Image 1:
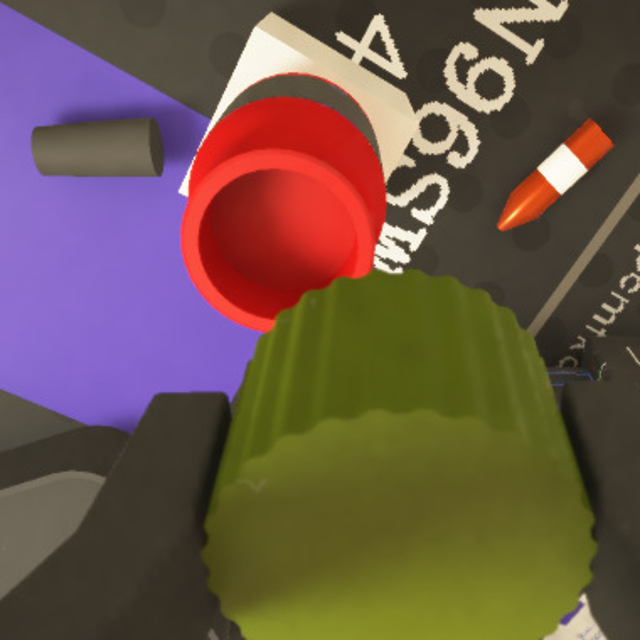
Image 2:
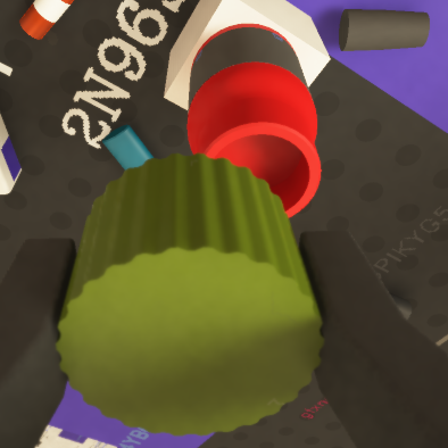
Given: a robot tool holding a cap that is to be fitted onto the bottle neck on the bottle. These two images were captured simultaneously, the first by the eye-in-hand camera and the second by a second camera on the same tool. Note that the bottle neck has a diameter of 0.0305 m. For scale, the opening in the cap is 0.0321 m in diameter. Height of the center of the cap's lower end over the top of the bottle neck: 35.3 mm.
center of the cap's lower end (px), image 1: [396, 406]
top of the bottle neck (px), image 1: [278, 248]
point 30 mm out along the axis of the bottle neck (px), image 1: [261, 329]
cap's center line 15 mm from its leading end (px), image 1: [398, 487]
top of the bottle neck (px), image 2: [258, 179]
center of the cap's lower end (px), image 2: [187, 246]
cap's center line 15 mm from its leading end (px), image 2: [189, 301]
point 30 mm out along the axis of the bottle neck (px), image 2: [269, 262]
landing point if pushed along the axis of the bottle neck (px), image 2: [192, 147]
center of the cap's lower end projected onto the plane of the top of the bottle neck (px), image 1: [383, 296]
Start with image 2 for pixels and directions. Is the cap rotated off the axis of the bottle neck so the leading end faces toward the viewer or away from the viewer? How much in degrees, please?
away, 5 degrees
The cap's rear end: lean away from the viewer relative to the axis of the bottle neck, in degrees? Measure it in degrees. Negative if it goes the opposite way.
-5
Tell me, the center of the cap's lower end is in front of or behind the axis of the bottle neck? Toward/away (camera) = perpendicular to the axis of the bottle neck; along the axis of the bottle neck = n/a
in front
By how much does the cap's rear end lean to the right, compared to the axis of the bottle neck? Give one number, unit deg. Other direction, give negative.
3
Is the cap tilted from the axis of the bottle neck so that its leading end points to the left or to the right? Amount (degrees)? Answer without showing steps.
left, 3 degrees
